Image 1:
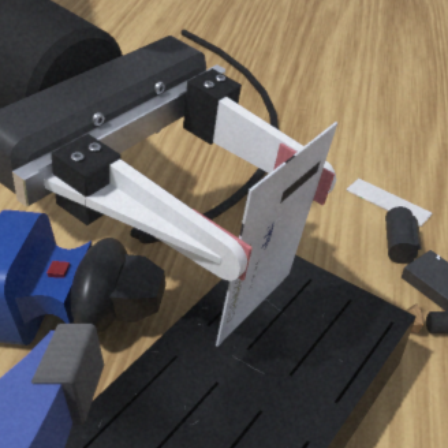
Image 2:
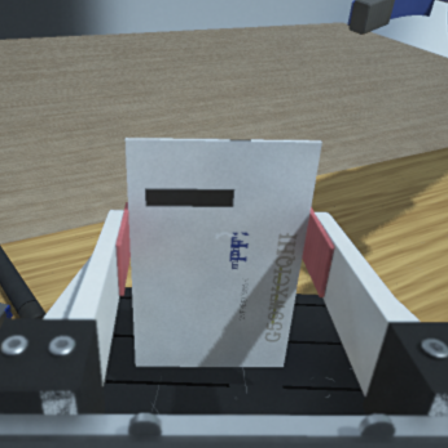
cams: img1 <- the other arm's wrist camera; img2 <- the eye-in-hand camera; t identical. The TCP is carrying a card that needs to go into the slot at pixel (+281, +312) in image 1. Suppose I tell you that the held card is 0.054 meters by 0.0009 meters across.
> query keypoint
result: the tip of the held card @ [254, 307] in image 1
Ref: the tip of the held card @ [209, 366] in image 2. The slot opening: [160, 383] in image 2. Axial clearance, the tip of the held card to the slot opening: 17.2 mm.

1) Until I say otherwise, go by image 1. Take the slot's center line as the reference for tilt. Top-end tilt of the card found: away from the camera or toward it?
The top end is tilted 2° toward the camera.

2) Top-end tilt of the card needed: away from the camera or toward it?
The top end needs tilting 2° away from the camera.

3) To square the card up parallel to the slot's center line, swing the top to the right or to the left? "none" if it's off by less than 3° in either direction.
left

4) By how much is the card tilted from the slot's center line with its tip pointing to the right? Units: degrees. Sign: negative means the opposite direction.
-8

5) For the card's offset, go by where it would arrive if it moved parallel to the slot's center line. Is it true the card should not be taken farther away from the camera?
No

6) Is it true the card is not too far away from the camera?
Yes
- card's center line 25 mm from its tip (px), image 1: [264, 271]
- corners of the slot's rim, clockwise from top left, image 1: [309, 279], [311, 280], [249, 349], [247, 347]
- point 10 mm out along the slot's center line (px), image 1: [282, 298]
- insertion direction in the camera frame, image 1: [-0.04, 0.71, 0.70]
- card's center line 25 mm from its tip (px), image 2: [212, 313]
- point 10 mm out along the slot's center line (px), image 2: [161, 367]
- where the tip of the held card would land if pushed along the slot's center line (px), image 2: [205, 393]
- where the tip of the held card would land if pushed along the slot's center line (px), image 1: [253, 332]

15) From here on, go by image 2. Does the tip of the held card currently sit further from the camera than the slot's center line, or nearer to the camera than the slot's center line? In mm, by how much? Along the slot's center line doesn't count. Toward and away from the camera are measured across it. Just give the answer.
2.1 mm nearer

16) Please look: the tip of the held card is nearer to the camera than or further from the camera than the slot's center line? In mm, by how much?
2.1 mm nearer

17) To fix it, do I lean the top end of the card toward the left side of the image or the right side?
Right side
